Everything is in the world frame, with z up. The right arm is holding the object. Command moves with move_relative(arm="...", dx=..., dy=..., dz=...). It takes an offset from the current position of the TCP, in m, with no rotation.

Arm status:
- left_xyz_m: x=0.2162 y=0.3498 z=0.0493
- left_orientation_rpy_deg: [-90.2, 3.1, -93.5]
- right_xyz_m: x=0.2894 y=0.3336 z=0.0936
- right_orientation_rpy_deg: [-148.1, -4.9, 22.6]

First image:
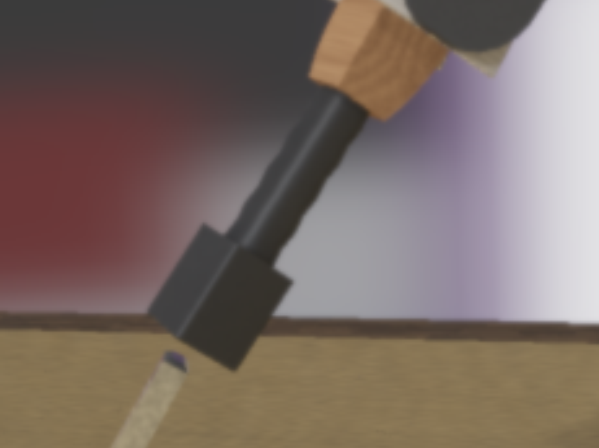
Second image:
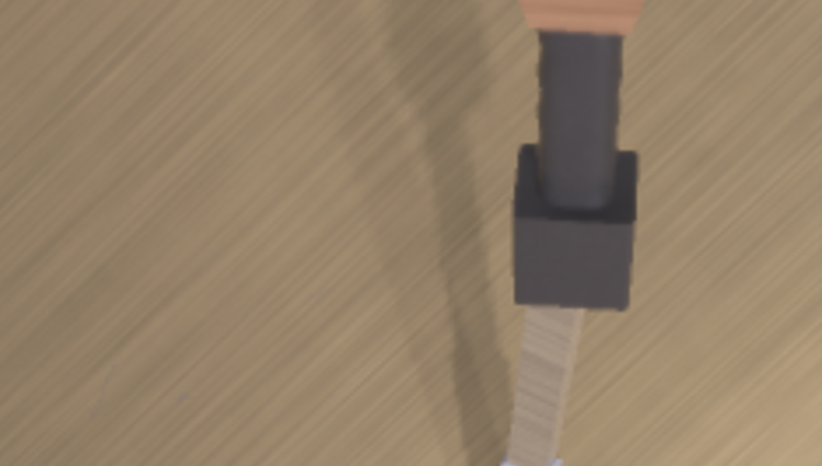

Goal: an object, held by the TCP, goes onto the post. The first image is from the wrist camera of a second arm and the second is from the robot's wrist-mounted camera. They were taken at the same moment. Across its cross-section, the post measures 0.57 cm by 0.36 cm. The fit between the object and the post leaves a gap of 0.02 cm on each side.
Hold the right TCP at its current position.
move_relative(arm="right", dx=0.0000, dy=0.0000, dz=0.0000)
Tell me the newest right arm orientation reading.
[-148.1, -4.9, 22.6]
